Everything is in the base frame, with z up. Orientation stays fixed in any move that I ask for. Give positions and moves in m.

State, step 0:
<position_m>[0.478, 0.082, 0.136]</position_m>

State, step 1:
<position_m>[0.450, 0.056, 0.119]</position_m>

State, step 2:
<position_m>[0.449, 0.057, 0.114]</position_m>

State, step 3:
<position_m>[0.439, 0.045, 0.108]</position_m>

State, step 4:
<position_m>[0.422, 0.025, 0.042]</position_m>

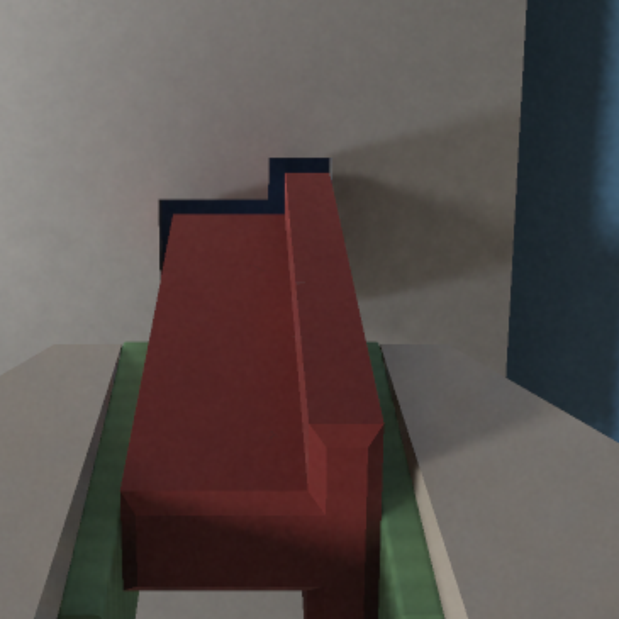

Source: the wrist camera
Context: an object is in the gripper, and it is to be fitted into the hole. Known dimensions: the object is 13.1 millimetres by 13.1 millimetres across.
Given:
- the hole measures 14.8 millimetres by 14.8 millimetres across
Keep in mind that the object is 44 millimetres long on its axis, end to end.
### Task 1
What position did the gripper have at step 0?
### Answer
[0.478, 0.082, 0.136]
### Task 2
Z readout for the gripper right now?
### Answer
0.042
